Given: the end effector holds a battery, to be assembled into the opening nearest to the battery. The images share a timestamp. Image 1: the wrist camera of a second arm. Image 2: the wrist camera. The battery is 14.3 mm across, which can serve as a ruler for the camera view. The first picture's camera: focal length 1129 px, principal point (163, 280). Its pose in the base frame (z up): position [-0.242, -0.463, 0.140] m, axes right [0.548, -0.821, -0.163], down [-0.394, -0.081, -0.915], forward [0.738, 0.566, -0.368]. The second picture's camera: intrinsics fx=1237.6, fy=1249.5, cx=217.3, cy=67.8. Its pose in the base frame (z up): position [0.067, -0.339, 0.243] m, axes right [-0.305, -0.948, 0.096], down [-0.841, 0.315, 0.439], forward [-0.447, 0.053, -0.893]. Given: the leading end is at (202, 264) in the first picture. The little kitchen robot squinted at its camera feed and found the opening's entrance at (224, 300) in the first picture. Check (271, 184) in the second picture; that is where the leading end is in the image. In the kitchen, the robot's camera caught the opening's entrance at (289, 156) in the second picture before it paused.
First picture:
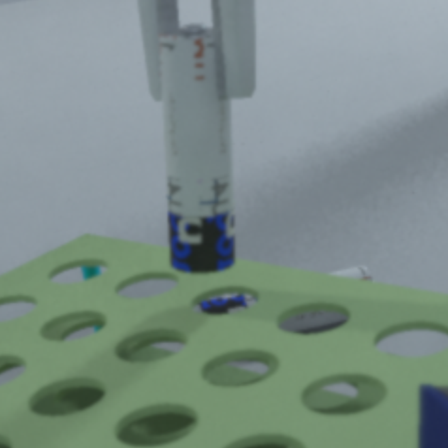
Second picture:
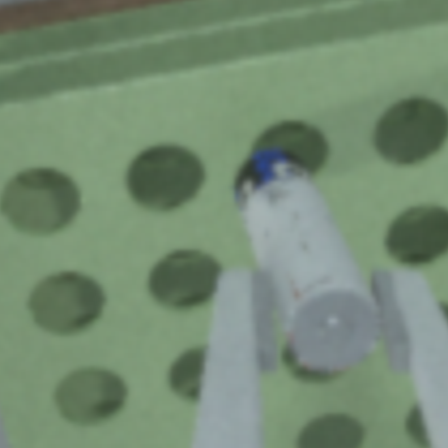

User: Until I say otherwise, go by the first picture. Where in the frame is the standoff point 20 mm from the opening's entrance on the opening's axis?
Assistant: (210, 214)
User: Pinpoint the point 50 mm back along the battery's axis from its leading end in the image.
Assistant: (194, 31)
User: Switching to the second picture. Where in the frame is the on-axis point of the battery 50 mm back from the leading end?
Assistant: (335, 330)
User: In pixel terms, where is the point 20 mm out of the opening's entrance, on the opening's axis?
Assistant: (306, 214)
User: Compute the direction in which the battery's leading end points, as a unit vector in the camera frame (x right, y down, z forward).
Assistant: [-0.14, -0.33, 0.93]
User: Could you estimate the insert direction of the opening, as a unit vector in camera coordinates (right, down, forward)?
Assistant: [-0.10, -0.44, 0.89]
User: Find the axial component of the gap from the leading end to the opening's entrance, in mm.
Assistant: 8.0 mm
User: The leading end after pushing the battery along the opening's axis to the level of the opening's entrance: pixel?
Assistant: (266, 161)
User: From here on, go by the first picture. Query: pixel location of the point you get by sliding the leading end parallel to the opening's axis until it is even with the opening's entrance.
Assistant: (208, 297)
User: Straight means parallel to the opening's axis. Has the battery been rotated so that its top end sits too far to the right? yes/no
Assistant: yes
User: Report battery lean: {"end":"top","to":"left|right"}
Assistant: {"end":"top","to":"right"}
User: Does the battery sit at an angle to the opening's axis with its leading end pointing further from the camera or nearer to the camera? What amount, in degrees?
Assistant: nearer, 1.8°
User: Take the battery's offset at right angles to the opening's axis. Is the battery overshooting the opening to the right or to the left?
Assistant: left
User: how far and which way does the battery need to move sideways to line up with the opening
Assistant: 3.5 mm right
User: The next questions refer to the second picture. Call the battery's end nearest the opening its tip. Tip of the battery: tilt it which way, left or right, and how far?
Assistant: 4.2° to the right
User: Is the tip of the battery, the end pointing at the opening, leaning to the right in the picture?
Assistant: No
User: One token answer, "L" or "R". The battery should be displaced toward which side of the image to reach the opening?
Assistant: R
